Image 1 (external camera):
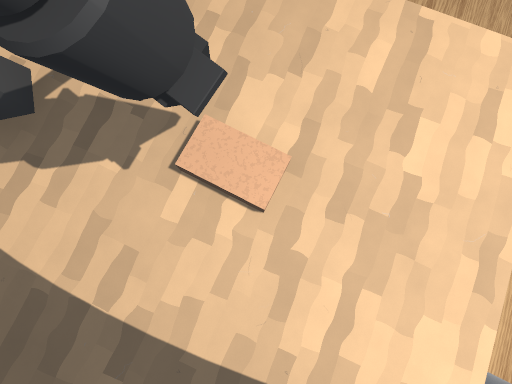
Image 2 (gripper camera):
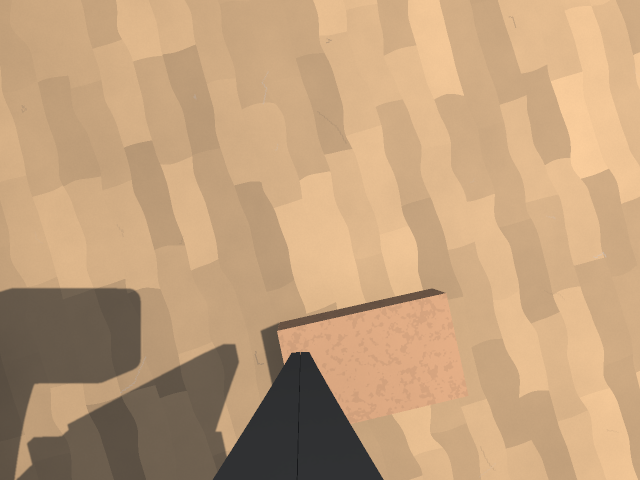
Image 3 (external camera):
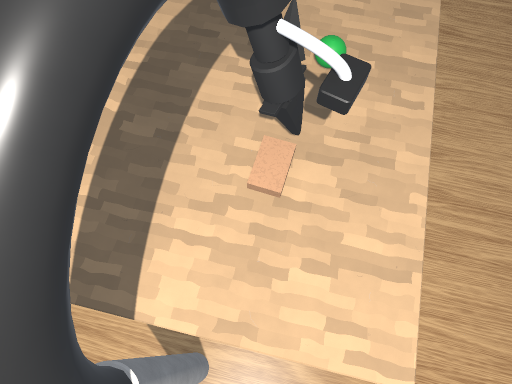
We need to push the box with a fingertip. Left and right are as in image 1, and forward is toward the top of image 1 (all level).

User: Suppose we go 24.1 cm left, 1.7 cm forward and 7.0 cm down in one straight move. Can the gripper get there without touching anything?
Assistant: No.
